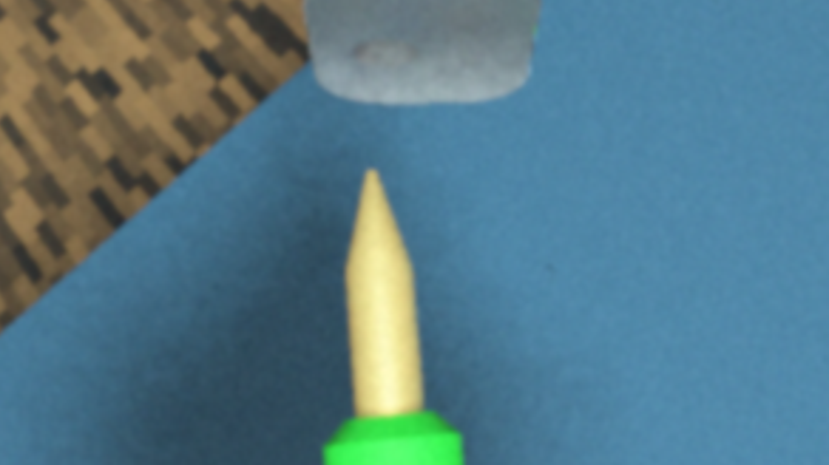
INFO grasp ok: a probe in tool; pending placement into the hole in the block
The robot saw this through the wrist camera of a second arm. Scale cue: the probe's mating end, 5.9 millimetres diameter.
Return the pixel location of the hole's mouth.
[385, 53]
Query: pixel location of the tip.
[371, 171]
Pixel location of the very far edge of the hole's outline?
[385, 66]
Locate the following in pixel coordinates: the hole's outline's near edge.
[385, 39]
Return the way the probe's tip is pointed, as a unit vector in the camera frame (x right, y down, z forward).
[-0.10, -0.95, 0.30]
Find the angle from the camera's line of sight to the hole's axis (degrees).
66.3
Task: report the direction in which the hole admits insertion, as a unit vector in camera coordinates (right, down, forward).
[-0.02, -0.90, 0.43]
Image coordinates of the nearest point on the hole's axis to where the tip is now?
[384, 167]
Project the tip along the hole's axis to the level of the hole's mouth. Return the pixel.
[372, 58]
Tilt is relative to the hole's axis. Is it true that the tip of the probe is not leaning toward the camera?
No
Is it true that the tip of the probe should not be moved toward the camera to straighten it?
Yes
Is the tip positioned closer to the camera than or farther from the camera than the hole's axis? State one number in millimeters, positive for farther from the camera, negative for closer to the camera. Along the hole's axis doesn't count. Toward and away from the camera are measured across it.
1.3
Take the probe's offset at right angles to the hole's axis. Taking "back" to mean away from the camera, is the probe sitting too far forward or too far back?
too far back
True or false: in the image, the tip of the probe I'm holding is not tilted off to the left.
False
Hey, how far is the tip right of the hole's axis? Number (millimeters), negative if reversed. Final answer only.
-1.2
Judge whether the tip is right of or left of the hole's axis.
Left
